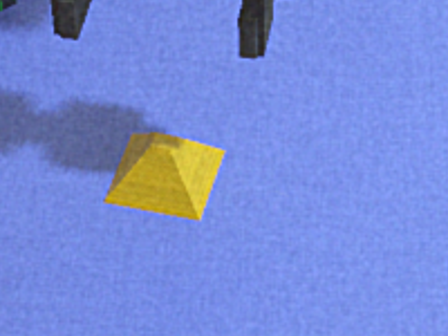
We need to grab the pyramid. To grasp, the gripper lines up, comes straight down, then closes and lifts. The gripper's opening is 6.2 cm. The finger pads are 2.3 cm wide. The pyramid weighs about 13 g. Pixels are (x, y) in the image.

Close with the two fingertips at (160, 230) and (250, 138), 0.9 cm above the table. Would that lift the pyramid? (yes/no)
no
